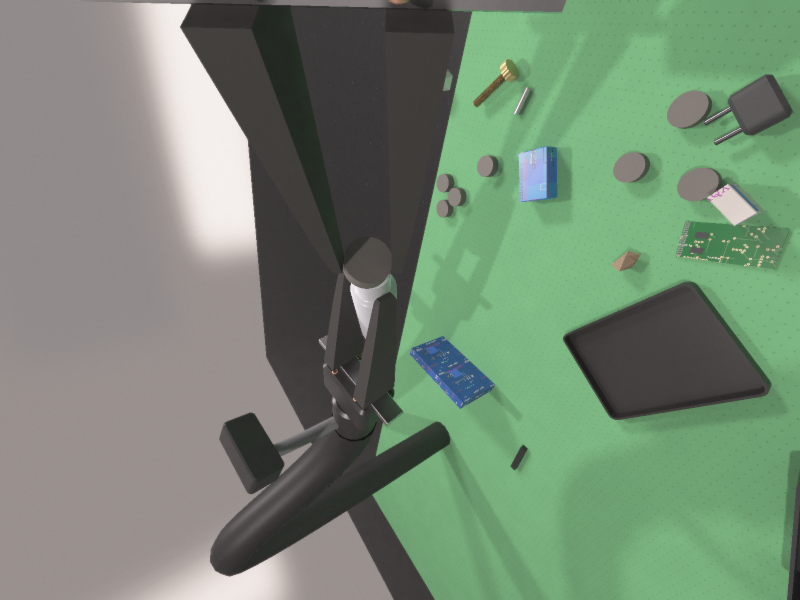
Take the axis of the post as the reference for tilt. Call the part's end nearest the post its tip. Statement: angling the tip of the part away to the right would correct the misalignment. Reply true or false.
true

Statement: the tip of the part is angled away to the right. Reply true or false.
false

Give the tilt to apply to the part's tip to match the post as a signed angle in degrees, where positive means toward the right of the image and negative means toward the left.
+10°

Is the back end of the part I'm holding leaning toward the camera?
Yes.

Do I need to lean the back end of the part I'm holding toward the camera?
No.

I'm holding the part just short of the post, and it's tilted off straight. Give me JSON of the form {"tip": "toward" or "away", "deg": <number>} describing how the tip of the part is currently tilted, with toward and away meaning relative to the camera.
{"tip": "away", "deg": 16}

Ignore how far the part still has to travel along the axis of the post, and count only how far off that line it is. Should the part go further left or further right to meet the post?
right

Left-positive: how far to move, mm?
-2.8 mm

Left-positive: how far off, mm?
2.8 mm
